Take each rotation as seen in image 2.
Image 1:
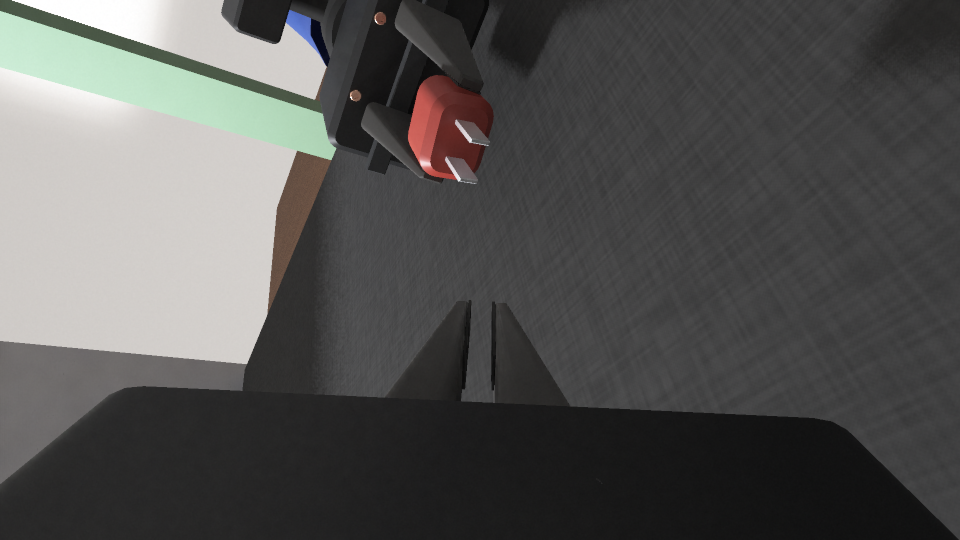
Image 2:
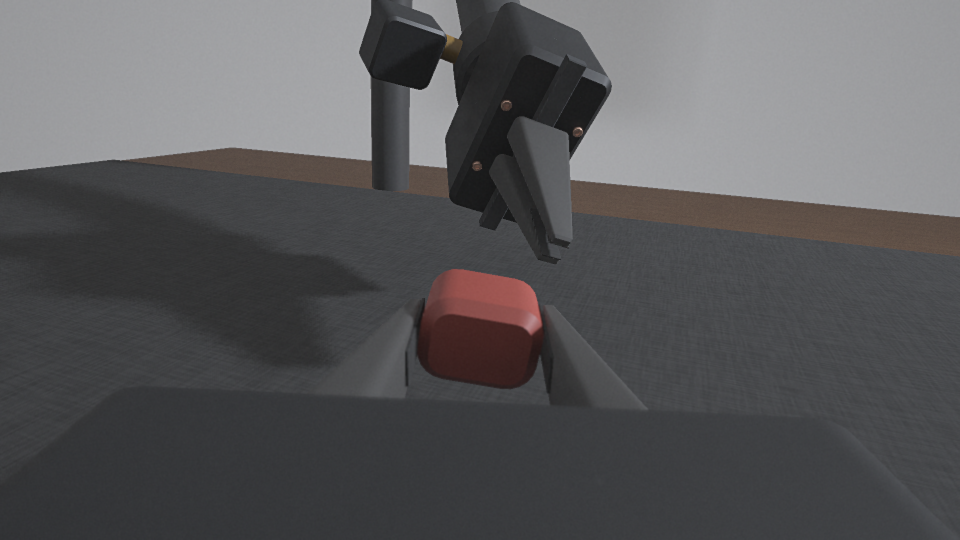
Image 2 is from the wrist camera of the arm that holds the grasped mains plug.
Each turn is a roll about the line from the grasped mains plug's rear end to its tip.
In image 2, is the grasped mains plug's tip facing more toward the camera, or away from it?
away

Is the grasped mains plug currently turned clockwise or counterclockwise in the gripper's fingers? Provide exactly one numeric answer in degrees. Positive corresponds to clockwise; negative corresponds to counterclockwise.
8
